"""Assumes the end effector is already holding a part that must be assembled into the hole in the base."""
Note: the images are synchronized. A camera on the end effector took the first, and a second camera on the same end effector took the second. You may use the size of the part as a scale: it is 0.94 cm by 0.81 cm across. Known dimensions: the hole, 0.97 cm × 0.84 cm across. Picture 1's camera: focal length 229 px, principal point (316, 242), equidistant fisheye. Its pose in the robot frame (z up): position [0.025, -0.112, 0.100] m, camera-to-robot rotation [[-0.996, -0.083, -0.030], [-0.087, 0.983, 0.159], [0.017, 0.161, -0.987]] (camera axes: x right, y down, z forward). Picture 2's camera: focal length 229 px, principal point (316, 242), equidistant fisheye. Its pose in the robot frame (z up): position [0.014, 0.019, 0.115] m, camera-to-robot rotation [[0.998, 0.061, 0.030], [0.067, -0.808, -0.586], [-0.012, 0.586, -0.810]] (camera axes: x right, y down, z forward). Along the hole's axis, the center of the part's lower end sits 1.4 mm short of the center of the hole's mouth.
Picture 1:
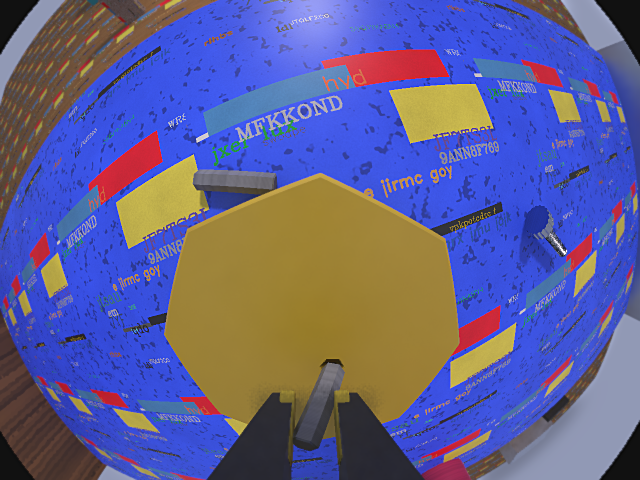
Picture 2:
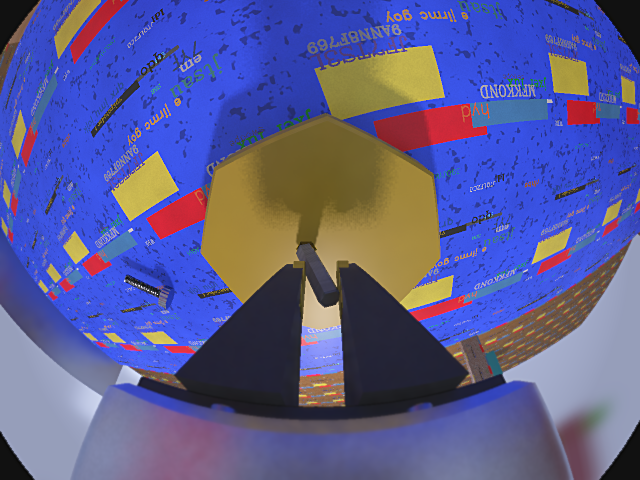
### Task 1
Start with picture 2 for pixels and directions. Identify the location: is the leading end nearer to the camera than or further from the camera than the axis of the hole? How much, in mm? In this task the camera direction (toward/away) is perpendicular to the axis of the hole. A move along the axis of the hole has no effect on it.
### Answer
0 mm
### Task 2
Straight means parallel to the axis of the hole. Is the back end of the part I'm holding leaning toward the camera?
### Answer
Yes.
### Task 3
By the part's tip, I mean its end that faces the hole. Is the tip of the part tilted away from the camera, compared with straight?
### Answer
Yes
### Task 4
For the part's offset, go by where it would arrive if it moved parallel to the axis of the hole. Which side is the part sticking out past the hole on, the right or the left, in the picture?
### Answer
left
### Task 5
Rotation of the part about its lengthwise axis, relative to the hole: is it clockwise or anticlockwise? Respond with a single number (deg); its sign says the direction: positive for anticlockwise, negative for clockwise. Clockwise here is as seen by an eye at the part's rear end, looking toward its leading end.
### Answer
2
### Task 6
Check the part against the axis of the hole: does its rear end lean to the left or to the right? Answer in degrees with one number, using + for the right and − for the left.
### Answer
18
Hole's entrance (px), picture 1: (331, 367)
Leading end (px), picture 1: (333, 369)
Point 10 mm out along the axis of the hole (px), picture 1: (333, 383)
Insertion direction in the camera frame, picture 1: [-0.02, -0.16, 0.99]
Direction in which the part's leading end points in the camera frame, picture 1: [0.30, -0.26, 0.92]
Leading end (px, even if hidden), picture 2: (304, 250)
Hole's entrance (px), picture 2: (306, 249)
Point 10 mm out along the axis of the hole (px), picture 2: (305, 262)
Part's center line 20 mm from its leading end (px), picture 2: (317, 274)
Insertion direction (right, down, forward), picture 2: [0.01, -0.59, 0.81]
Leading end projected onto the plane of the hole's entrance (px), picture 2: (305, 249)
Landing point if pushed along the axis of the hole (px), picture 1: (333, 367)
